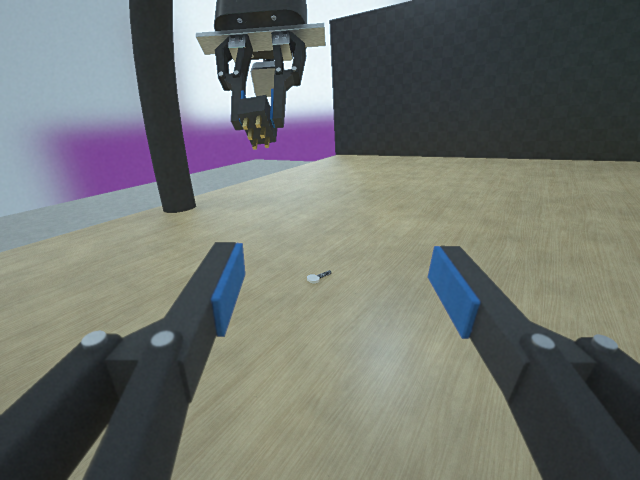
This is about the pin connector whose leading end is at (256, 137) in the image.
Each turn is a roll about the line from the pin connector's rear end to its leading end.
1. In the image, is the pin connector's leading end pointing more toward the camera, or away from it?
toward
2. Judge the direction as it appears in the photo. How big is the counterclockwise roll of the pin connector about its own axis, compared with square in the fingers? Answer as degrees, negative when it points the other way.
5.7
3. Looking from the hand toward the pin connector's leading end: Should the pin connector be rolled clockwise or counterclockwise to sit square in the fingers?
counterclockwise
